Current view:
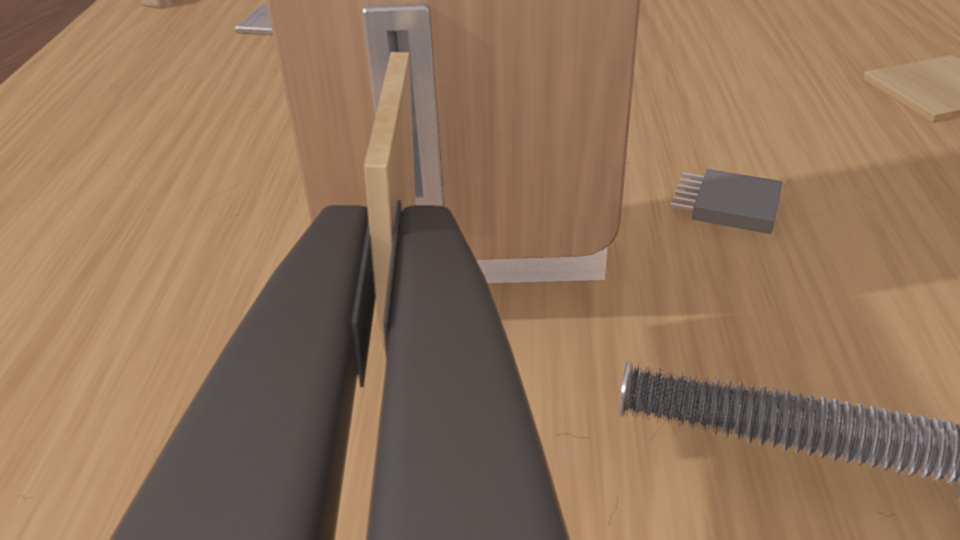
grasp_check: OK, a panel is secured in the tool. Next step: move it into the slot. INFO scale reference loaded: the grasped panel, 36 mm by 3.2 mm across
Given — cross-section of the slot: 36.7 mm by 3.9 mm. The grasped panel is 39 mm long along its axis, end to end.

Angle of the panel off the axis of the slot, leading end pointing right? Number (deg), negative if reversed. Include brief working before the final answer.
Leading end at x=404, y=140
30 mm back along its center line: x=389, y=232
If it were straight, that would be at x=391, y=232
The difference has a component of 2.8 px left
At about 6.16 px/mm, that's 2.8 / 6.16 = 0.5 mm
Its back end leans asin(0.5 / 30) = 1° that way, so its leading end points right
Answer: 1

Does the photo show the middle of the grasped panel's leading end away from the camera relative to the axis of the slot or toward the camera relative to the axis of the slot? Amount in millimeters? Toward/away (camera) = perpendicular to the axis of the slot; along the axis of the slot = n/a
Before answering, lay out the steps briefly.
Leading end at x=404, y=140, slot at x=406, y=120
Gap along the axis ≈ 5.7 mm
Pushed straight in, it lands at x=406, y=126
Its miss has a component of 6.0 px away from the camera
Scale that way ≈ 4.5 px/mm
Offset = 6.0 / 4.5 = 1.3 mm
Answer: away, 1.3 mm

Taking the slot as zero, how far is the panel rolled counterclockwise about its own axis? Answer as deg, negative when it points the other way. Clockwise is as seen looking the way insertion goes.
-3

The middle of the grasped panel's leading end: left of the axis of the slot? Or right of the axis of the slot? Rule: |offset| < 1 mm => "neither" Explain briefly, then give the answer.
Leading end at x=404, y=140, slot at x=406, y=120
Gap along the axis ≈ 5.7 mm
Pushed straight in, it lands at x=406, y=126
Its miss has a component of 1.1 px right
Scale that way ≈ 5.1 px/mm
Offset = 1.1 / 5.1 = 0.2 mm
Answer: neither
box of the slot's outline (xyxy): [386, 29, 423, 198]
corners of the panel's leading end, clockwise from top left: x=391, y=51, x=409, y=52, x=416, y=218, x=400, y=217
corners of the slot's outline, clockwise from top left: x=386, y=30, x=407, y=29, x=423, y=197, x=405, y=198
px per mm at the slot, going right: 5.1
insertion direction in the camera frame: [0.00, -0.62, 0.78]
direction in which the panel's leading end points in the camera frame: [0.01, -0.62, 0.78]
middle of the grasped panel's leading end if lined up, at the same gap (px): x=404, y=134
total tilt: 1°
